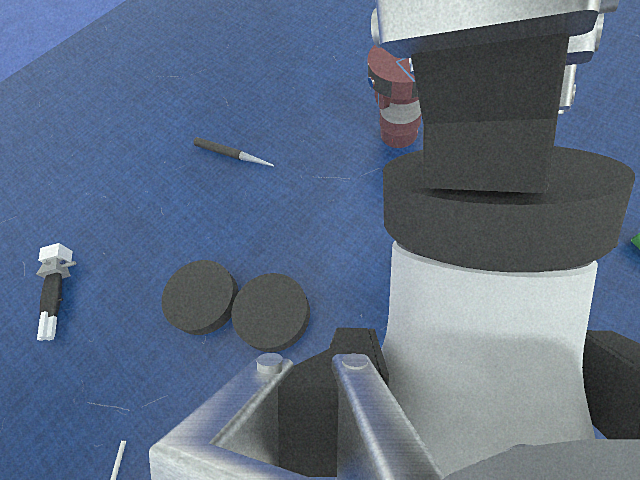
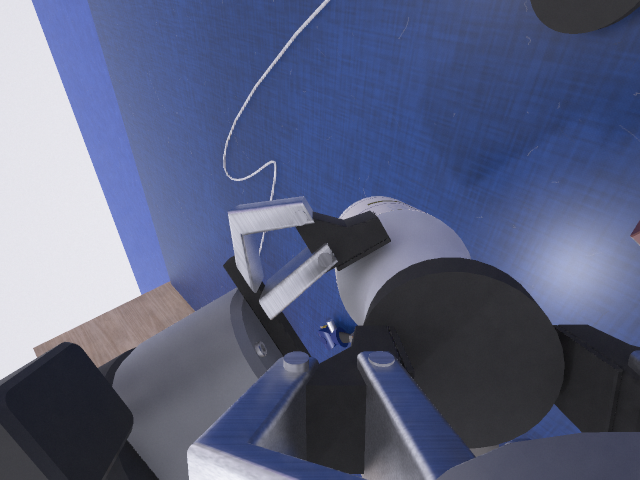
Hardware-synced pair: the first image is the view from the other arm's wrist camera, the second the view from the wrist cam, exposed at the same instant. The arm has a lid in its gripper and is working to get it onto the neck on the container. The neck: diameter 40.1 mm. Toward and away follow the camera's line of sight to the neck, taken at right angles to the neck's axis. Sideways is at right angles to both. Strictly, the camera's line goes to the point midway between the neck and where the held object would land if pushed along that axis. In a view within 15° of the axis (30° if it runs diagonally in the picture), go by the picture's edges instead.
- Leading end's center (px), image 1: (488, 220)
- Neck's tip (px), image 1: (485, 246)
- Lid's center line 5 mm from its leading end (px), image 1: (490, 198)
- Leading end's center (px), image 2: (449, 339)
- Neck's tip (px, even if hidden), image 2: (442, 329)
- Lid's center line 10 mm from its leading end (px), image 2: (453, 360)
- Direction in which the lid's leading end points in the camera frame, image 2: [0.24, -0.23, 0.94]
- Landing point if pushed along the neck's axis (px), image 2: (442, 329)
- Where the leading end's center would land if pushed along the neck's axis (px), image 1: (485, 246)
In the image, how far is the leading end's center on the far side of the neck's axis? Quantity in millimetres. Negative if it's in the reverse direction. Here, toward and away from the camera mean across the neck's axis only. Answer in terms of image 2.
0
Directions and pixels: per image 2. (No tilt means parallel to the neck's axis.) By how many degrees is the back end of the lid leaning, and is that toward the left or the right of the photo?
12.7°, toward the left.
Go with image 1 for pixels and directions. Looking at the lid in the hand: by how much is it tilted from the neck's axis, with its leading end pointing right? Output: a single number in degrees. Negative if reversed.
-0.4
